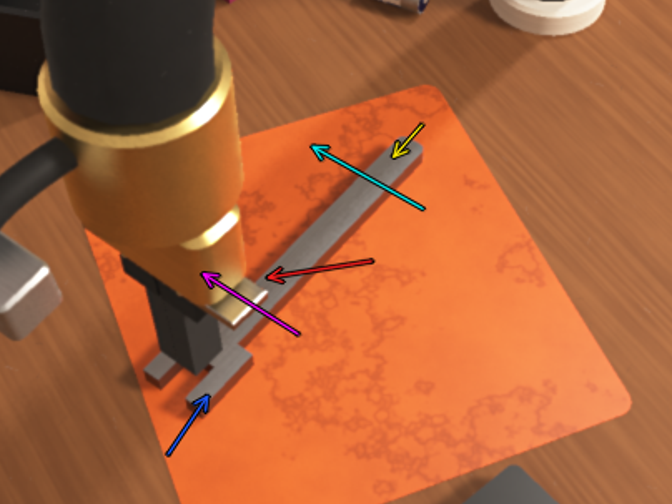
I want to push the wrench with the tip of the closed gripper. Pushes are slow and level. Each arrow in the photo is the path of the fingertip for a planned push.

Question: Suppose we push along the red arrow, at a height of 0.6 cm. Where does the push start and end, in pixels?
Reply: From (371, 261) to (268, 277)

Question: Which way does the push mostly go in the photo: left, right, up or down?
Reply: left

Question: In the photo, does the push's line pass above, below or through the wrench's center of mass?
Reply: Through it

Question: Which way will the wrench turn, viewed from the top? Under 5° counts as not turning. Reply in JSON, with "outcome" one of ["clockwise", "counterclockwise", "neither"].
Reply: {"outcome": "neither"}
